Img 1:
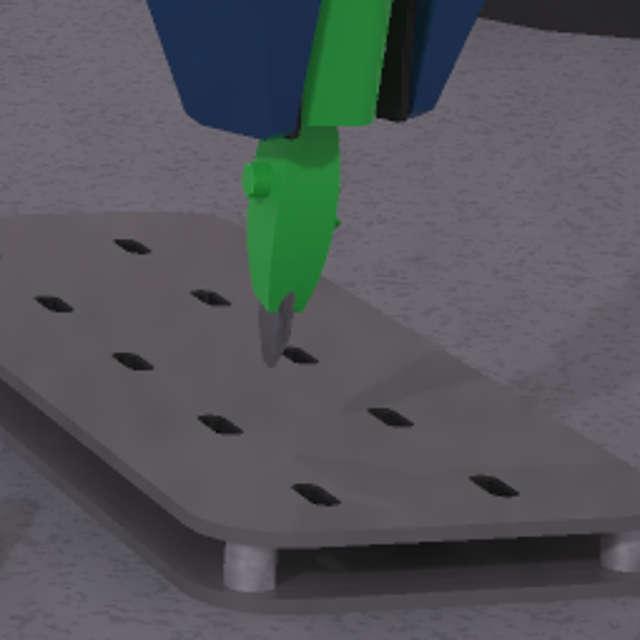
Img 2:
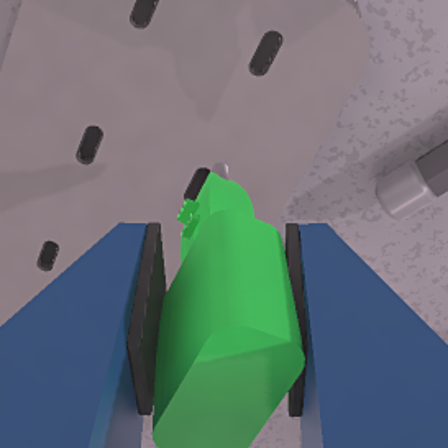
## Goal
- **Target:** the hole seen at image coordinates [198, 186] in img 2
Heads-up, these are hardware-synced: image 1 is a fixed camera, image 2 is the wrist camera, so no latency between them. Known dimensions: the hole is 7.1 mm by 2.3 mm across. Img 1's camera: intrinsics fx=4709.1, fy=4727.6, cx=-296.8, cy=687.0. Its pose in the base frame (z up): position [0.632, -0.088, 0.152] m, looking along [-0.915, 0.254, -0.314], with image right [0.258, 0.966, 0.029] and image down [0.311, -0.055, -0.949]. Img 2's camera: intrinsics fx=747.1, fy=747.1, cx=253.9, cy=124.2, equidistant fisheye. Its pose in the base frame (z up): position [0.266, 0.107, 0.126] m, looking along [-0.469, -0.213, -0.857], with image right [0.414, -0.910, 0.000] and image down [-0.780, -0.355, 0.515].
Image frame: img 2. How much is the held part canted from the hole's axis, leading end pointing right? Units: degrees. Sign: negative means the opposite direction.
-3

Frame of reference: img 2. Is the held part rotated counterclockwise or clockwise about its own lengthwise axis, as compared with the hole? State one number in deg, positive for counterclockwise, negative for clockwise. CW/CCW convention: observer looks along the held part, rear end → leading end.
-3

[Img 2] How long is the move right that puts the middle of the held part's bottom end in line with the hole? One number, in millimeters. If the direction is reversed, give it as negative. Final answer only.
-2.1

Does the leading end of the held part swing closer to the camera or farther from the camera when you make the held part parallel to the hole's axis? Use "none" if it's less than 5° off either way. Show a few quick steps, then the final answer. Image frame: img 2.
Leading end at (213, 170)
30 mm back along its center line: (219, 286)
If it were straight, that would be at (202, 320)
The difference has a component of 32.6 px closer to the camera
At about 6.32 px/mm, that's 32.6 / 6.32 = 5.2 mm
Its rear end leans asin(5.2 / 30) = 10° that way, so its leading end points farther from the camera
=> Closer

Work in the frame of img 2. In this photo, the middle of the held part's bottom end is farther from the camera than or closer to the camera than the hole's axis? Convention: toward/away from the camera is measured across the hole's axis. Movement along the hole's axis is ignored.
Closer

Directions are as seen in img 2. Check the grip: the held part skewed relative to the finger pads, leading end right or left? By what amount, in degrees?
4° left

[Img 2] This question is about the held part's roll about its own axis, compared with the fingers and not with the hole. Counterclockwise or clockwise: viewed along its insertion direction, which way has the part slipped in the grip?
It has slipped clockwise in the grip.

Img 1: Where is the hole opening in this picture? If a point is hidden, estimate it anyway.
(219, 424)

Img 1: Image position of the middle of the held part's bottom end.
(268, 362)

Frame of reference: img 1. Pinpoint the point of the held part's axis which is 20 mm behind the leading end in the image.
(296, 175)

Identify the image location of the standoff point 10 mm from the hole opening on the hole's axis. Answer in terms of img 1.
(226, 329)

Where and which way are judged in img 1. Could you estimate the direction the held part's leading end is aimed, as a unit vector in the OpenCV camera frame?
[-0.08, 0.88, 0.47]

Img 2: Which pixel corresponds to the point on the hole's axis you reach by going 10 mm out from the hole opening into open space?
(194, 224)

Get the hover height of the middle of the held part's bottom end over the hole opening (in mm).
8.9

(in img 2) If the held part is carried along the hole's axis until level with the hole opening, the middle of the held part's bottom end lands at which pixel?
(216, 138)

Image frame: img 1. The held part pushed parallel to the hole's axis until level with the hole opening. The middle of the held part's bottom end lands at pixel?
(262, 449)
